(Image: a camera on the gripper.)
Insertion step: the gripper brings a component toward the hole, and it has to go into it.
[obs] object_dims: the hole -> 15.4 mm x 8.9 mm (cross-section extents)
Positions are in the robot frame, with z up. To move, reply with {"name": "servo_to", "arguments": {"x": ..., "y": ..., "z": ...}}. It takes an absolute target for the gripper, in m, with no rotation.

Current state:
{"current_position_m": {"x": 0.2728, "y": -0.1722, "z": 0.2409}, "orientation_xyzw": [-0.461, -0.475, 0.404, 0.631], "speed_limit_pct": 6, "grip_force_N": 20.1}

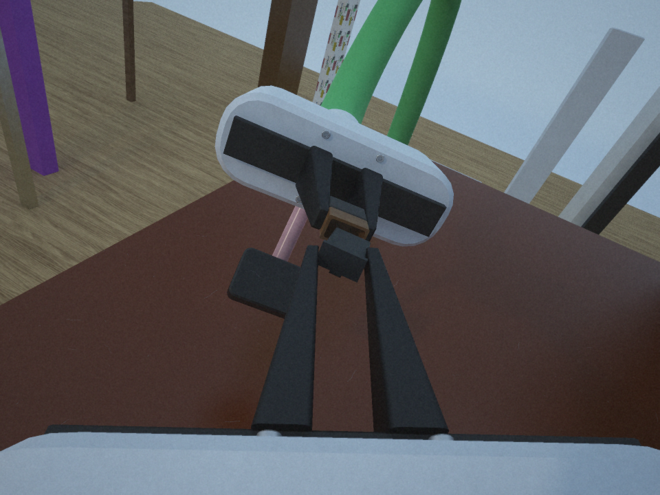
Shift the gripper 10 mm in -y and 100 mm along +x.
{"name": "servo_to", "arguments": {"x": 0.3728, "y": -0.1822, "z": 0.2409}}
